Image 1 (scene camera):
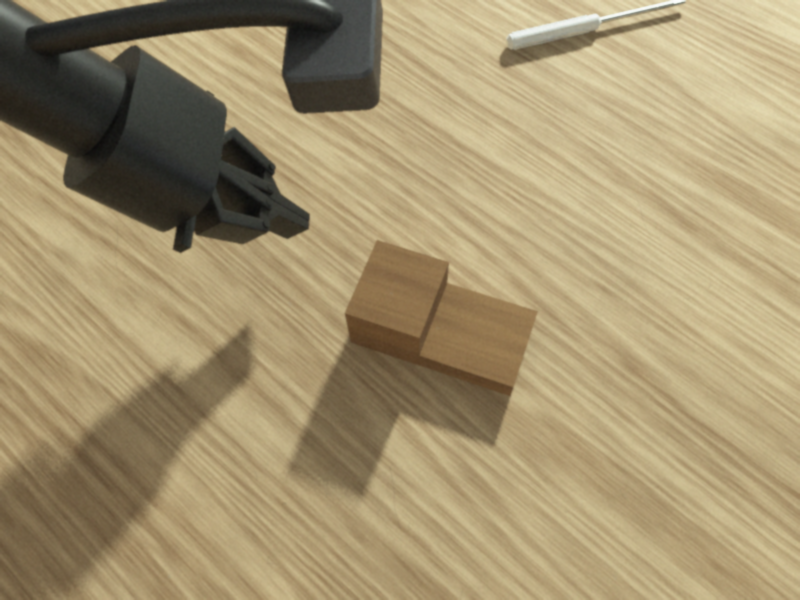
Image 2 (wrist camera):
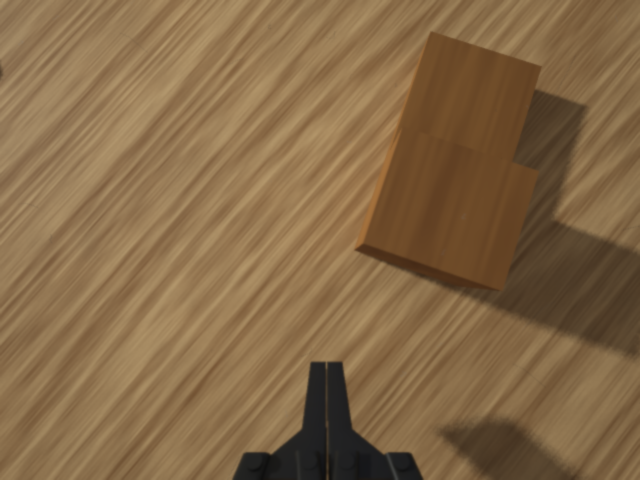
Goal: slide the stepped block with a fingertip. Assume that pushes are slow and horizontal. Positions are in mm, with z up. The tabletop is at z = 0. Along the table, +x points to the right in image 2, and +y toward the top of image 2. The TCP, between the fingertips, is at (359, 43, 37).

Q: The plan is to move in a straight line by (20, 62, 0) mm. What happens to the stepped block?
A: It slides, and turns clockwise by about 10° (seen from above).

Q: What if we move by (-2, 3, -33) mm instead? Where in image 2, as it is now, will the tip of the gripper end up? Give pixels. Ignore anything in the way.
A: (321, 352)

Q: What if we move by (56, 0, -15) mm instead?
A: (463, 369)

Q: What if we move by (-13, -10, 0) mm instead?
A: (291, 406)

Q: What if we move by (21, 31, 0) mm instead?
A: (380, 294)

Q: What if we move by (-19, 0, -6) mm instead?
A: (277, 374)

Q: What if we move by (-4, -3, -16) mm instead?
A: (317, 375)
